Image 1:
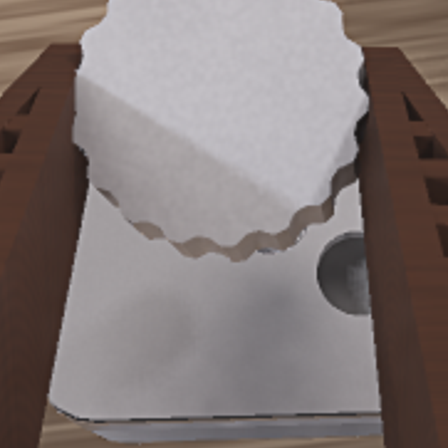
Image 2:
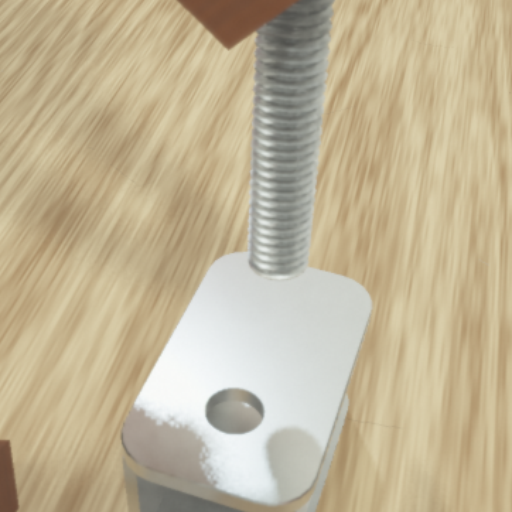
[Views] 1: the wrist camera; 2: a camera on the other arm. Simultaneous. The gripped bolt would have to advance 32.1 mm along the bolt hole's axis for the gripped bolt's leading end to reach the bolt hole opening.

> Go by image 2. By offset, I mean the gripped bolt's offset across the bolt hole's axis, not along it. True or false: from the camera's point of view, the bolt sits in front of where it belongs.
False
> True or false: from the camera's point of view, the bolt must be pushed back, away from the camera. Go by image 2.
False
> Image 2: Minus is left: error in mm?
6.1 mm
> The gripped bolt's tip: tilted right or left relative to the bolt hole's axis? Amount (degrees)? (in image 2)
2.0 degrees right
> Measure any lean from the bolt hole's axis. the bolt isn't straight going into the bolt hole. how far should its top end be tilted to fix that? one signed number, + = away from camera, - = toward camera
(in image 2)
-3.9°
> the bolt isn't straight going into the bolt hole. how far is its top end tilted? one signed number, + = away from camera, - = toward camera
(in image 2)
+3.9°
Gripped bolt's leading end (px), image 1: (269, 211)
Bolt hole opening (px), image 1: (358, 272)
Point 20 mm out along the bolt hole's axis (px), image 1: (363, 247)
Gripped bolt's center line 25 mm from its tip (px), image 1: (253, 176)
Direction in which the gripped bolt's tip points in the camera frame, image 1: [0.15, 0.33, 0.93]
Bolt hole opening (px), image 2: (234, 410)
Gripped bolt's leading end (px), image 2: (277, 263)
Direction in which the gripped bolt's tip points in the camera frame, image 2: [-0.02, 0.69, 0.72]
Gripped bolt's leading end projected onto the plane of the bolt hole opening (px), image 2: (265, 371)
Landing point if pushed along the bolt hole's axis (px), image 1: (274, 257)
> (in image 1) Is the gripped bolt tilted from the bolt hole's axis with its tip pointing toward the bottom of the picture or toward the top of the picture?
Up
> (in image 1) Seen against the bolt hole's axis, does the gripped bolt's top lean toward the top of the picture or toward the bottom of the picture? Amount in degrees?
3.0 degrees down
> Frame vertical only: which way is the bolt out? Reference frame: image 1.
Toward the top
